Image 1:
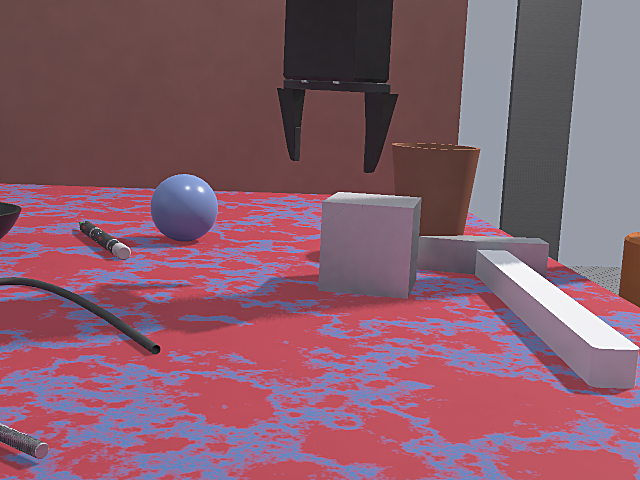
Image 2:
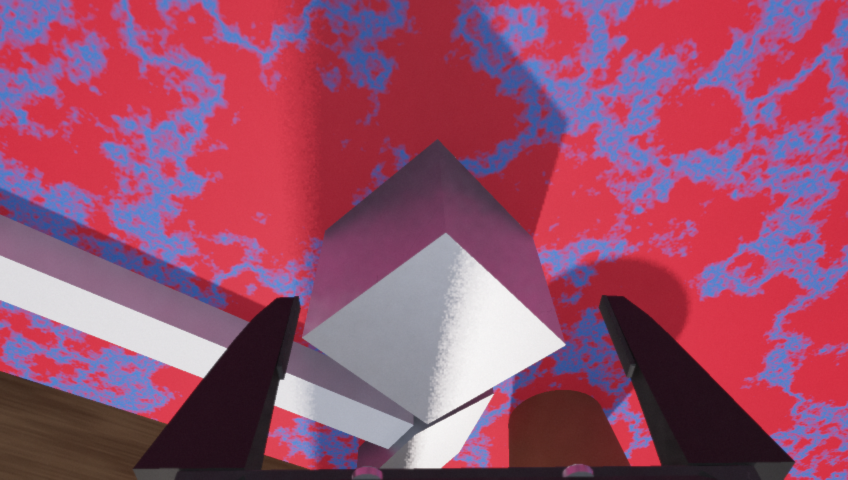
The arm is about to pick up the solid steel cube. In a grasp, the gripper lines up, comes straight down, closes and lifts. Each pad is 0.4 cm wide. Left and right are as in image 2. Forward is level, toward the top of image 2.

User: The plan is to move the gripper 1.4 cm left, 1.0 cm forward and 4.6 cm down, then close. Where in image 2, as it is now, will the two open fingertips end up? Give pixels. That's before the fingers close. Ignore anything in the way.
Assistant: [274, 176] and [520, 176]

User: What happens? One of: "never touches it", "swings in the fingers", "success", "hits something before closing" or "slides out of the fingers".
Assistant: never touches it

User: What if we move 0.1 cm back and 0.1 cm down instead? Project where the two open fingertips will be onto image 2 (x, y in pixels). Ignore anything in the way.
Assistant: [301, 301] and [597, 300]

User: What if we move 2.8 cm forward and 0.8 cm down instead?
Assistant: [290, 189] and [612, 190]

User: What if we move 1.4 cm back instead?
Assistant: [306, 342] and [590, 340]

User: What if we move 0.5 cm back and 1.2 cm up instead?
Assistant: [295, 352] and [609, 351]
